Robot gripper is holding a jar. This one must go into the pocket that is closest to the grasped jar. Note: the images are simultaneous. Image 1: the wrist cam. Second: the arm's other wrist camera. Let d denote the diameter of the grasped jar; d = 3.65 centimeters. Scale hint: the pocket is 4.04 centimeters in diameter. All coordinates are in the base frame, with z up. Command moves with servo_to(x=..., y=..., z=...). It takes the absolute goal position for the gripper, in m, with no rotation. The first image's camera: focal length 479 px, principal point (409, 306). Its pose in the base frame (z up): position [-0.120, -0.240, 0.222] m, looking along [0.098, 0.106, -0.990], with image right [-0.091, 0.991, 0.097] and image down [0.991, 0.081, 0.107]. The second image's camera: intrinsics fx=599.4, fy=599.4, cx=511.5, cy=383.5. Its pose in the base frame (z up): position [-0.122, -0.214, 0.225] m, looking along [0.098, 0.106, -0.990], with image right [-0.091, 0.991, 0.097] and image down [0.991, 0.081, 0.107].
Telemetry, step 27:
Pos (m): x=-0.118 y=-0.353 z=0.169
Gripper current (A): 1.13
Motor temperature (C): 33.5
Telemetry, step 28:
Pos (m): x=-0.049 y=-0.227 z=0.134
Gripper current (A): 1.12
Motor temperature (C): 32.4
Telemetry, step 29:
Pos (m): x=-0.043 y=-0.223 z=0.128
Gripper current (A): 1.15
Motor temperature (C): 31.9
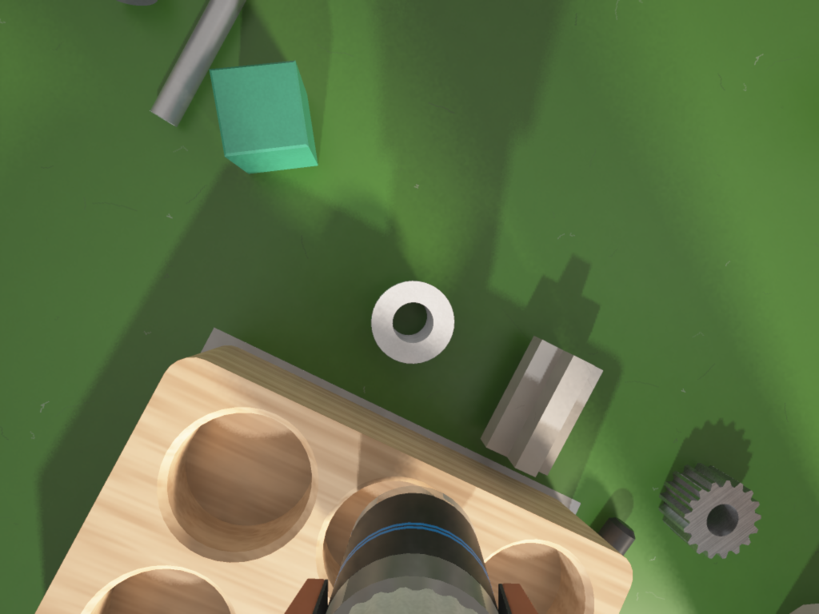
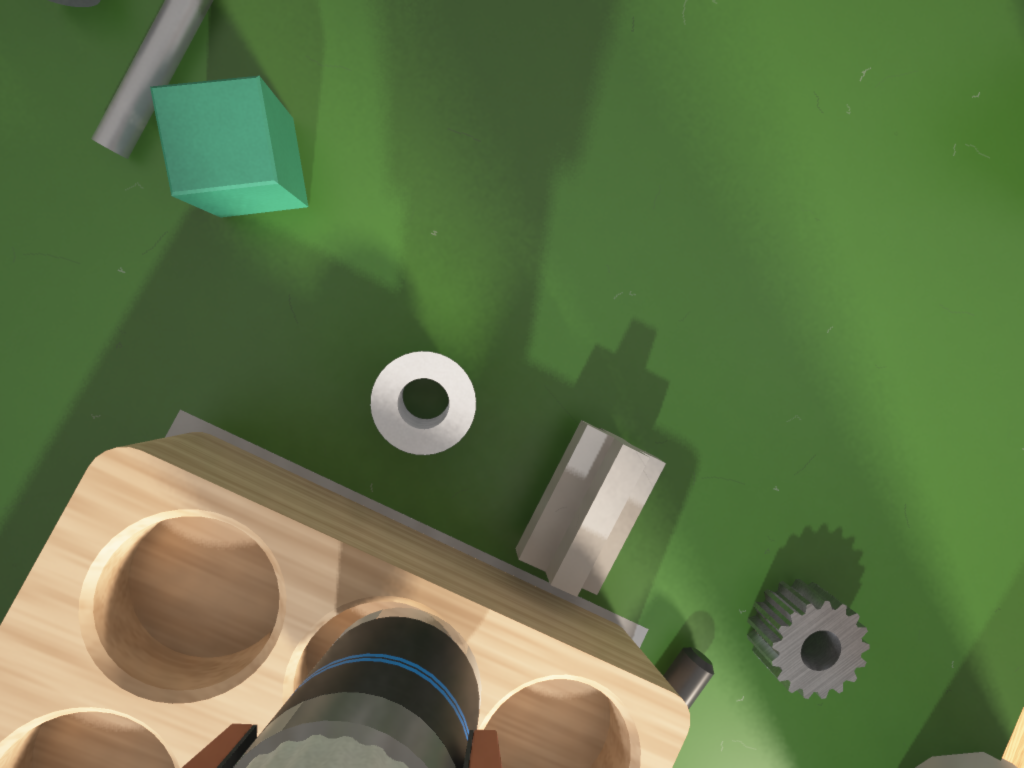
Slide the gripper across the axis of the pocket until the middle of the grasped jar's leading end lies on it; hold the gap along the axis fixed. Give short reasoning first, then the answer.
Now at x=-0.043 y=-0.223 z=0.128
Move by x=0.004 y=-0.005 z=0.001
x: -0.043 + 0.004 = -0.039
y: -0.223 - 0.005 = -0.228
z: 0.128 + 0.001 = 0.129
=> servo_to(x=-0.039, y=-0.228, z=0.129)

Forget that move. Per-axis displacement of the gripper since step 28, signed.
x=0.006 y=0.004 z=-0.006

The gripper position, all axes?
x=-0.043 y=-0.223 z=0.128

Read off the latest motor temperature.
31.9 C
